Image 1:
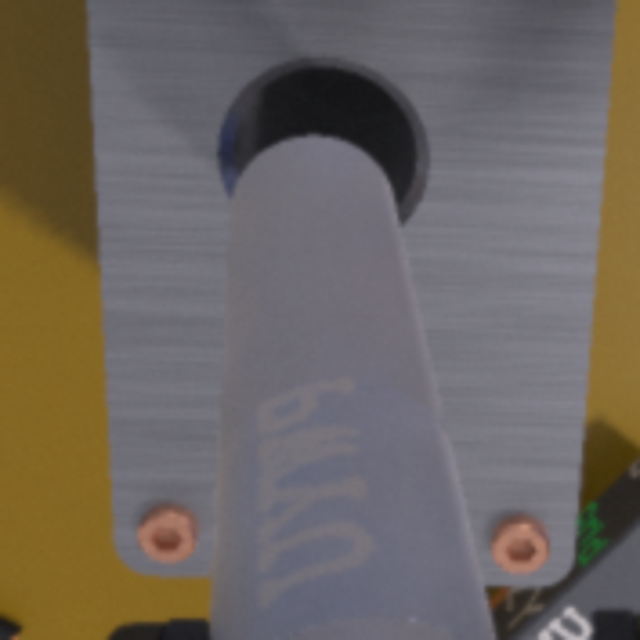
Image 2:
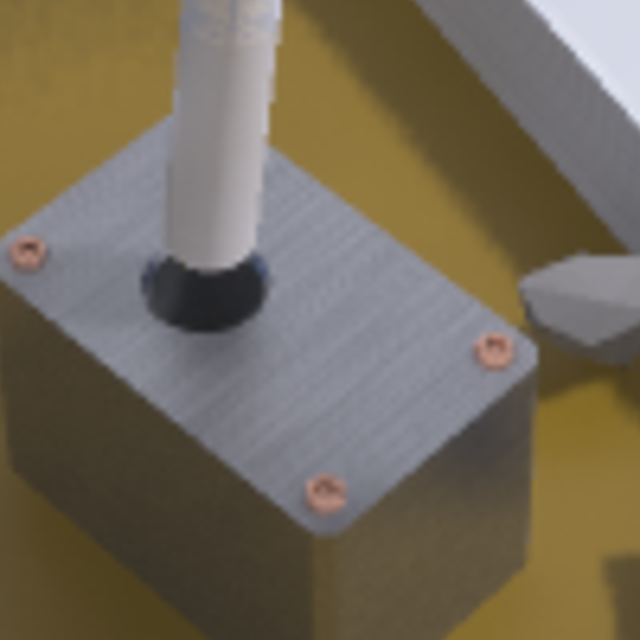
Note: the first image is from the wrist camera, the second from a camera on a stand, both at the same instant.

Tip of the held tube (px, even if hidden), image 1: (312,208)
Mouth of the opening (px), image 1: (324,159)
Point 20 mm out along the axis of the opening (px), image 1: (297,245)
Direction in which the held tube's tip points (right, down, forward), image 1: [-0.17, -0.35, 0.92]
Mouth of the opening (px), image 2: (206,282)
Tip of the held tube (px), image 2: (208,241)
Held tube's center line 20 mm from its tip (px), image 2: (218,139)
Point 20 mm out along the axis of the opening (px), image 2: (201,193)
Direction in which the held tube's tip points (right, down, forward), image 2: [-0.10, 0.79, 0.60]
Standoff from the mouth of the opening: 0.0100 m
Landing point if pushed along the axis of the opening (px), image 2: (210,285)
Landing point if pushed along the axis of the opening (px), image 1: (325,168)
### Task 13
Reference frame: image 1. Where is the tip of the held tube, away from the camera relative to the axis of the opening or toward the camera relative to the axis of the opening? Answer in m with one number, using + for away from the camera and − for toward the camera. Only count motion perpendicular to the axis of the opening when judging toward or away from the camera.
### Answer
0.0008
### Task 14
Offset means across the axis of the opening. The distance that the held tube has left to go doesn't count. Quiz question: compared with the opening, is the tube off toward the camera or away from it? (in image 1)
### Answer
Away from it
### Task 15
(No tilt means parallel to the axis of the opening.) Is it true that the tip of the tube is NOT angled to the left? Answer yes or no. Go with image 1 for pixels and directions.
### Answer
no
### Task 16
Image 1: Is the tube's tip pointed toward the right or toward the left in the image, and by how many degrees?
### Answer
Toward the left, 8°
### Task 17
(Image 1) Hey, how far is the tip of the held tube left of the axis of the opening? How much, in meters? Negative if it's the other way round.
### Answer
-0.0003
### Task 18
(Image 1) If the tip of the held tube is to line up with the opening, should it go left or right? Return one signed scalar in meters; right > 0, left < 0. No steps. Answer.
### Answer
-0.0003
